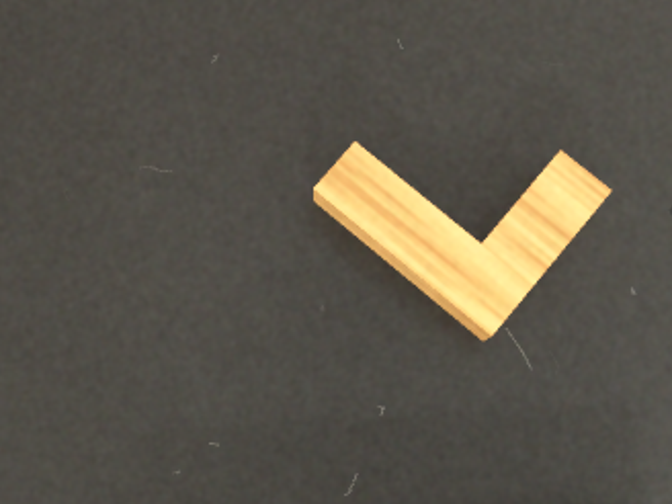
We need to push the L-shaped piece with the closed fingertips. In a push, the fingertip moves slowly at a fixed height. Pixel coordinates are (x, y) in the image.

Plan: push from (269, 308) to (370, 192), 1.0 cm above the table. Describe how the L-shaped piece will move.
It slides, and turns clockwise by about 15° (seen from above).
